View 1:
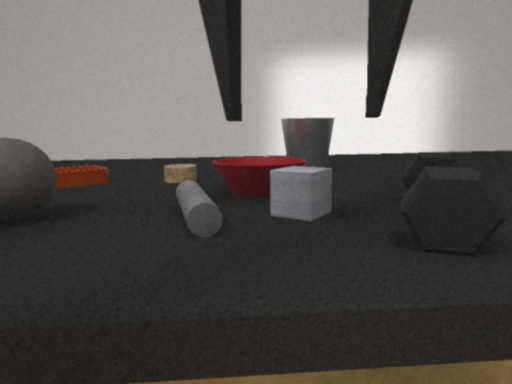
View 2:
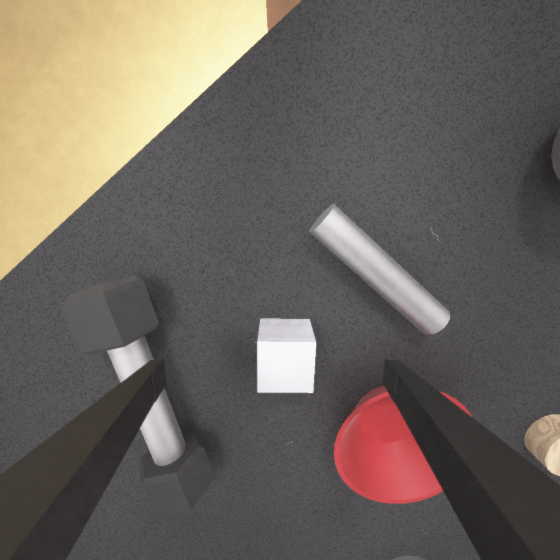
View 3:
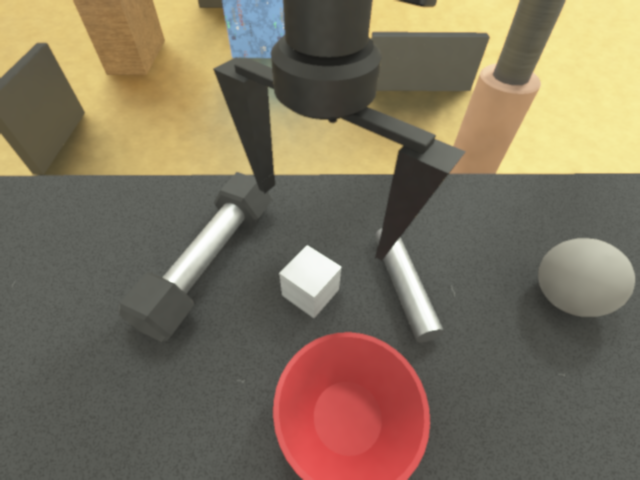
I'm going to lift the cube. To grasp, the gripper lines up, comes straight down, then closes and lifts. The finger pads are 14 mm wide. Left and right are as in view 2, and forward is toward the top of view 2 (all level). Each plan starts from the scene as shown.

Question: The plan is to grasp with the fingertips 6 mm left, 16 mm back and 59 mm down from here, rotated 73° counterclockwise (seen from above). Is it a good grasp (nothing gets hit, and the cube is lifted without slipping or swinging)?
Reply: Yes.

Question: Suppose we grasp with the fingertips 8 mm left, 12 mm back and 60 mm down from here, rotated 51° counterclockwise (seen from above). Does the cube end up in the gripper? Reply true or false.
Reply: false

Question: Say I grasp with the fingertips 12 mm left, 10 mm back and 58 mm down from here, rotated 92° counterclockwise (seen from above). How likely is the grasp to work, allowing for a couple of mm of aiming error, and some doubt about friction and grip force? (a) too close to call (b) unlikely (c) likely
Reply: a

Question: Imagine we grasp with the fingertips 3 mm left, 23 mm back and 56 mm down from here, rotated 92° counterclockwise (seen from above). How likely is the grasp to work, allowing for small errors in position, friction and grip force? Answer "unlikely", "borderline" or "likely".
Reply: likely

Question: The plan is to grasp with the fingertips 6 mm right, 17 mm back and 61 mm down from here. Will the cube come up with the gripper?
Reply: Yes.

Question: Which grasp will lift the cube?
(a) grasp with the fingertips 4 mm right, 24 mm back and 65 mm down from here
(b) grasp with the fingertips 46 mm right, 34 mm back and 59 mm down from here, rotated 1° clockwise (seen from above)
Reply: (a)

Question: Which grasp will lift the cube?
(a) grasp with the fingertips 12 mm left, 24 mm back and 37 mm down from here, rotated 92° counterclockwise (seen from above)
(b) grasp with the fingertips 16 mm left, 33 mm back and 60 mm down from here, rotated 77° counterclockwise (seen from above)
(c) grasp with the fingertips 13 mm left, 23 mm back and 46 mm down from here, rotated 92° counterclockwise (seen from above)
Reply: (c)

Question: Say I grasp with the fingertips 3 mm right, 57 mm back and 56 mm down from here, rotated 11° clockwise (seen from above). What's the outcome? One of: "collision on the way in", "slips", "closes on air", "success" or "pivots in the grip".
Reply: collision on the way in

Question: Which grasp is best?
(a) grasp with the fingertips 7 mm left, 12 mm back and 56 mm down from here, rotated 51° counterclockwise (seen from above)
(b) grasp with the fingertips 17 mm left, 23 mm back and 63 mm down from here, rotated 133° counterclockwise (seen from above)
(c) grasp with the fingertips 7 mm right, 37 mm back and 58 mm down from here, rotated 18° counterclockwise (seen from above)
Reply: (c)

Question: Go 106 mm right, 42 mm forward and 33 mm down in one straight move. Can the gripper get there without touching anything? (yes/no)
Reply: yes
